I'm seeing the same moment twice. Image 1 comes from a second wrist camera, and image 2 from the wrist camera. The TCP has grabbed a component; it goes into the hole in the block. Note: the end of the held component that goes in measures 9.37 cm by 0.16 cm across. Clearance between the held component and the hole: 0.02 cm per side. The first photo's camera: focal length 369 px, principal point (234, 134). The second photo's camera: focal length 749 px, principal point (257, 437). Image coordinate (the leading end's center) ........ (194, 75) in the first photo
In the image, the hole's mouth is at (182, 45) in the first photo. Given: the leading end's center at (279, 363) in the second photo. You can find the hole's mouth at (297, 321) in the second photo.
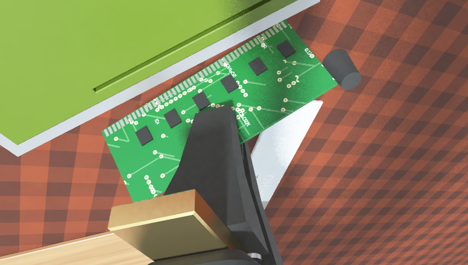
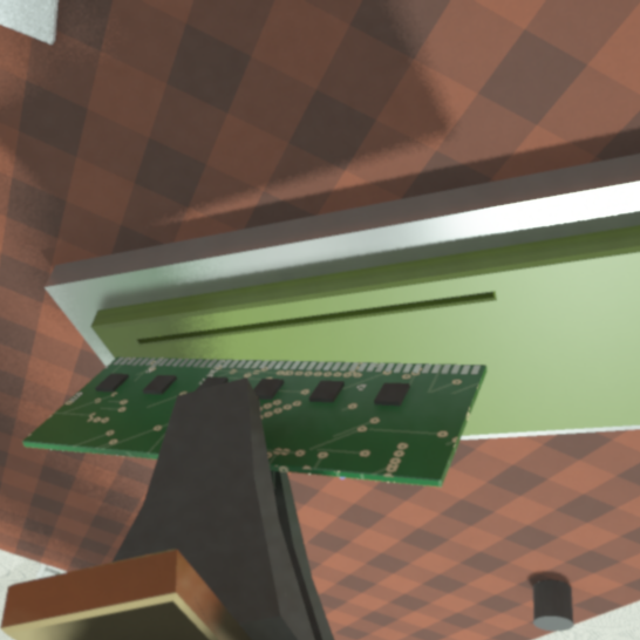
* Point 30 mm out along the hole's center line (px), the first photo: (194, 84)
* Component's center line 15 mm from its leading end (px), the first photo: (210, 101)
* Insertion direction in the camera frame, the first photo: [-0.27, -0.69, 0.67]
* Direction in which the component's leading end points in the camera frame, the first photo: [-0.49, -0.78, 0.39]
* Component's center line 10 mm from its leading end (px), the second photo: (261, 385)
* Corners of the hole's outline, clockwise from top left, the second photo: (141, 339), (484, 293), (485, 300), (145, 344)
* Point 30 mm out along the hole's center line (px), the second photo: (277, 417)
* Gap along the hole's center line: 17.9 mm
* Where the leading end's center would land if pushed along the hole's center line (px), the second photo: (291, 307)
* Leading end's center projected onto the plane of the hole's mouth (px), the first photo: (186, 53)

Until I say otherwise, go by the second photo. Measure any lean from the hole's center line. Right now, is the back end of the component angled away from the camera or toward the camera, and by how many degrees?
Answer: Toward the camera, 15 degrees

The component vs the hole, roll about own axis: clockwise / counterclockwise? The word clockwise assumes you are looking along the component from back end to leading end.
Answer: Clockwise

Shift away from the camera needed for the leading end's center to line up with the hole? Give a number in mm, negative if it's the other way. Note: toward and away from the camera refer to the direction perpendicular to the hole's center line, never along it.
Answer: 4.5

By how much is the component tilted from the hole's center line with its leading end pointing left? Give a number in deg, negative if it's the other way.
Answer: -16

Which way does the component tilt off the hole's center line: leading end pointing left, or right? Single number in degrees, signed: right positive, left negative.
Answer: 16

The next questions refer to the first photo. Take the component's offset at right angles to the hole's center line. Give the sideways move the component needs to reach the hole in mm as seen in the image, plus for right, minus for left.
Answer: -0.9 mm

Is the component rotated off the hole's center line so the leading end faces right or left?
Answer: Left

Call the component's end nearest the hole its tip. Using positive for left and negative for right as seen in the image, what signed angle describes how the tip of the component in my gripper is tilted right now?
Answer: 11°
